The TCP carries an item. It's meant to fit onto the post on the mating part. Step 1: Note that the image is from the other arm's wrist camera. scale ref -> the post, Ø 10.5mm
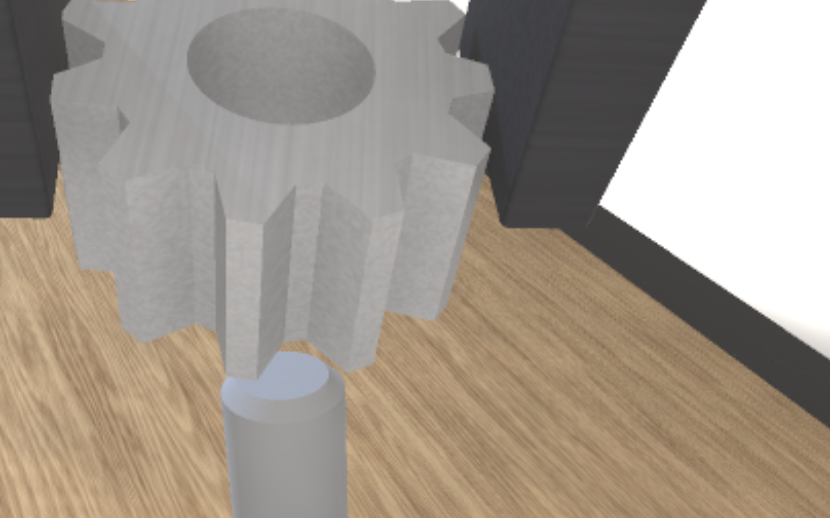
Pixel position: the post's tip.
(282, 374)
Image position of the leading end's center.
(273, 227)
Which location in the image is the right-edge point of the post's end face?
(328, 371)
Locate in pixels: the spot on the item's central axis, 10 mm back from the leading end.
(279, 110)
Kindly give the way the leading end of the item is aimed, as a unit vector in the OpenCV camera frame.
[-0.12, 0.58, 0.80]
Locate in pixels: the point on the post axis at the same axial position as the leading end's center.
(271, 197)
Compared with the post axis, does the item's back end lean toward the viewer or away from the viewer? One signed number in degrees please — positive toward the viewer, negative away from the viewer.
22.1
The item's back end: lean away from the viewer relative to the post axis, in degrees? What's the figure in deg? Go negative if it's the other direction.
-22.1
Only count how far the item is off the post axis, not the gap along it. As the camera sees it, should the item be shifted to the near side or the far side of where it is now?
the far side
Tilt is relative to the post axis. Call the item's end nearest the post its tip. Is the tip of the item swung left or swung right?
It's swung left.
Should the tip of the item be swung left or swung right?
It should be swung right.
